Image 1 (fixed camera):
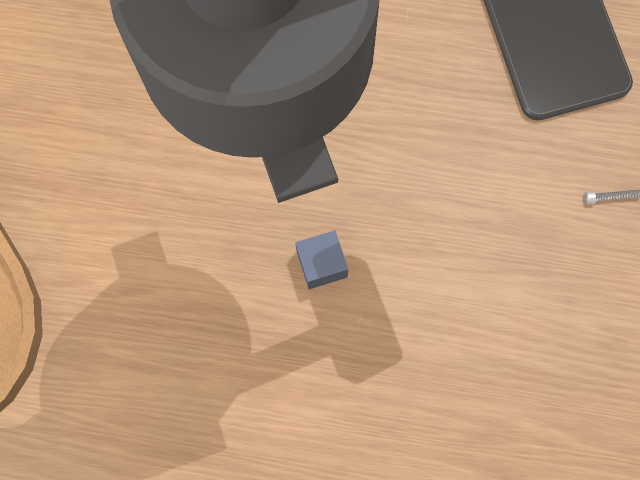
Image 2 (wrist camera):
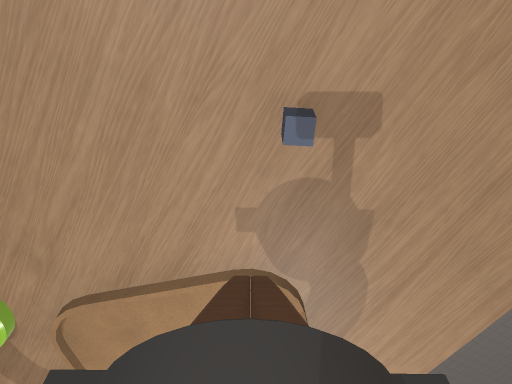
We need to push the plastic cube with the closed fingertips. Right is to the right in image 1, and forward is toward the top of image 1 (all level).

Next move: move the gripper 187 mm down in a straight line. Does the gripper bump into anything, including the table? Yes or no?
Yes
